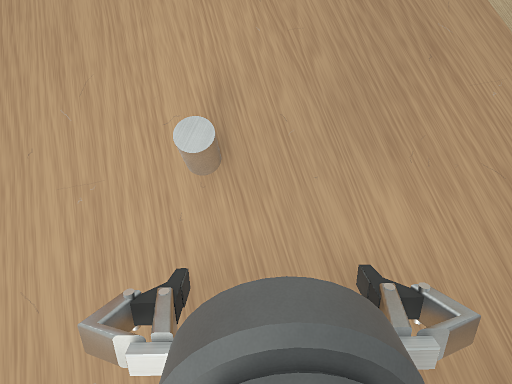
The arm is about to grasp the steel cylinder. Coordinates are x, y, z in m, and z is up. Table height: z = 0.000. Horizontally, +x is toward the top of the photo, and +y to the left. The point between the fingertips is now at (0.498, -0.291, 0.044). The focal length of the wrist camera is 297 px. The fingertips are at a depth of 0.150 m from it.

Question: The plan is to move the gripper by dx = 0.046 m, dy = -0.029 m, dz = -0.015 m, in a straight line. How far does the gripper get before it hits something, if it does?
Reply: All the way

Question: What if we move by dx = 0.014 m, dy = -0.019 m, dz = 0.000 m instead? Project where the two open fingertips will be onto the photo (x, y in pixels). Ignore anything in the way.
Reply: (227, 251) and (390, 247)
